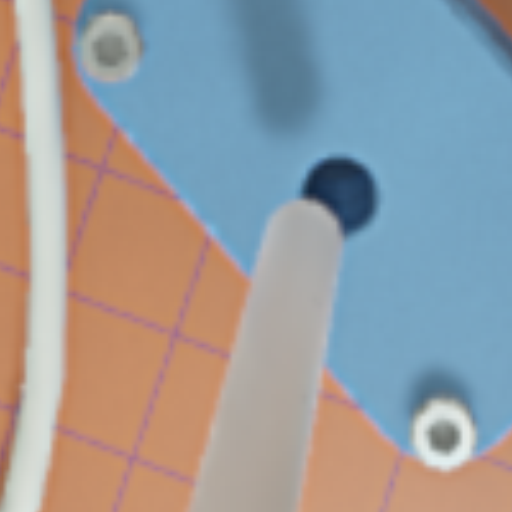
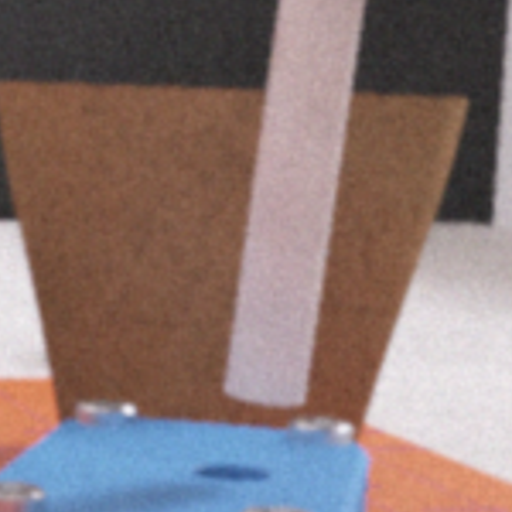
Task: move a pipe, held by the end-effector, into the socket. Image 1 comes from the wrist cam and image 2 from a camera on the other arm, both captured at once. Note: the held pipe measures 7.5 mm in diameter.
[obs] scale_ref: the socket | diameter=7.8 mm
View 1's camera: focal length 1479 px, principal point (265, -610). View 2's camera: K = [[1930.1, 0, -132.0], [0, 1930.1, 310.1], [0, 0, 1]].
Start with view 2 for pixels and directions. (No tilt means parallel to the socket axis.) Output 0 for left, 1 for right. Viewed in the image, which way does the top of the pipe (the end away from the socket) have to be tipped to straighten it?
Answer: 0
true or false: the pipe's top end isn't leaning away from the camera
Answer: true
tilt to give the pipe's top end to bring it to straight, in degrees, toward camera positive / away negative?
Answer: -3.7°
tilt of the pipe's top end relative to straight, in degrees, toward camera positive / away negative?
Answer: +3.7°
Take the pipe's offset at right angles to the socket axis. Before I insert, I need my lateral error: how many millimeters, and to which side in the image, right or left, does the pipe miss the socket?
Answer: 3 mm, right
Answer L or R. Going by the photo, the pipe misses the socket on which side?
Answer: R
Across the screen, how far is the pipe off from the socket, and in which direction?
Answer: 3 mm to the right
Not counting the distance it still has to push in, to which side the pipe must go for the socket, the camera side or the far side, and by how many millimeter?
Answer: To the far side, 2 mm.
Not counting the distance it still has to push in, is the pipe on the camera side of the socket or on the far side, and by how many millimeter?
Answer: On the camera side, 2 mm.
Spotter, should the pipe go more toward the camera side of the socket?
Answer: No
